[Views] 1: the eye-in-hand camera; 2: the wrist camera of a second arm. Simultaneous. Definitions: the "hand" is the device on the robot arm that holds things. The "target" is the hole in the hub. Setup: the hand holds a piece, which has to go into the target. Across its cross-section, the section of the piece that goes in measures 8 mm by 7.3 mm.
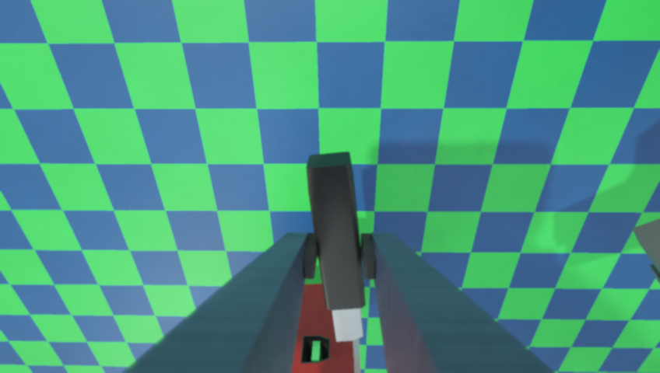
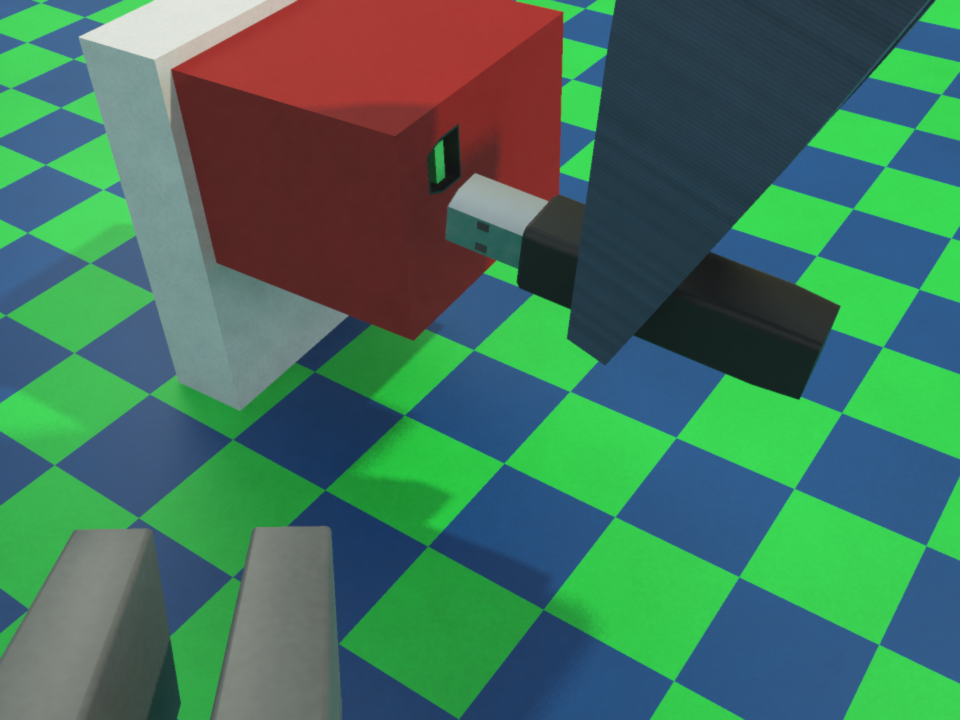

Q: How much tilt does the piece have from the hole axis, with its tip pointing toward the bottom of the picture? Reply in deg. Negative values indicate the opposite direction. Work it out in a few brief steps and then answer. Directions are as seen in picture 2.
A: Tip at [458, 209]
50 mm back along its center line: [808, 348]
If it were straight, that would be at [813, 324]
The difference has a component of 26.0 px toward the bottom of the picture
At about 8.34 px/mm, that's 26.0 / 8.34 = 3.1 mm
Its back end leans asin(3.1 / 50) = 4° that way, so its tip points toward the top of the picture
Final answer: -4

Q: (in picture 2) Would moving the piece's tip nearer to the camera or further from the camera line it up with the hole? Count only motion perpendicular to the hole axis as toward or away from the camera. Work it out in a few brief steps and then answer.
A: Picture 2: tip at [458, 209], hole at [444, 163]
Picture 1: tip at [349, 330], hole at [315, 348]
Let g be the gap along the axis, d the offset away from picture 2's camera, and s the offset downward in picture 2
s ≈ 5.6 mm
In picture 2 it looks 3.7 mm out along the axis: 0.87 g + 0.5 d - 0.01 s = 3.7
In picture 1 it looks 10.2 mm across the axis (right is positive): -0.68 d + 0.73 s = 10.2
Solving: g = 9.5 mm, d = -9.0 mm
Final answer: Further

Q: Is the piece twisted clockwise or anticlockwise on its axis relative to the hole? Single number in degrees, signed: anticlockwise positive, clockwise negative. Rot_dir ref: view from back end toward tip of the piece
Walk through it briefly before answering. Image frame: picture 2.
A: Across its tip, its midline runs from [456, 232] to [460, 185]
Matched to the hole, that would run from [456, 232] to [460, 185]
So it's rolled about 0°
Final answer: 0

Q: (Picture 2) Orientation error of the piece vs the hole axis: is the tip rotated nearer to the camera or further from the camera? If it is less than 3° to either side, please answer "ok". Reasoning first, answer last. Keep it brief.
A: If it were straight, the piece would be seen about 61° from end-on
It's seen about 68° from end-on
Its back end leans 68 - 61 = 7° further from the camera, so its tip points nearer to the camera
Final answer: Nearer

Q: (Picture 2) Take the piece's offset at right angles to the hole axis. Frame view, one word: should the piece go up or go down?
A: up

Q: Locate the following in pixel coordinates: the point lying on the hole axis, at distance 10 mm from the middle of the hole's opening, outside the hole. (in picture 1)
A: [312, 327]

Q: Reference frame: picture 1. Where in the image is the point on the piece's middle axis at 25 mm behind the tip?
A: [340, 256]

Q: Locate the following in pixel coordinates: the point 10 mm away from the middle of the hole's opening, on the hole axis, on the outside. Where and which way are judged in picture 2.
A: [501, 180]

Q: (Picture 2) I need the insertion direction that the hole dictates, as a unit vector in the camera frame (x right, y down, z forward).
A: [-0.85, -0.33, 0.42]

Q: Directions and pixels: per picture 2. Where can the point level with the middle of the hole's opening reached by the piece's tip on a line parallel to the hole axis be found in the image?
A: [402, 191]

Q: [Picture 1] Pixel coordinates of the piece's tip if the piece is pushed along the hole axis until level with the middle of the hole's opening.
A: [350, 350]
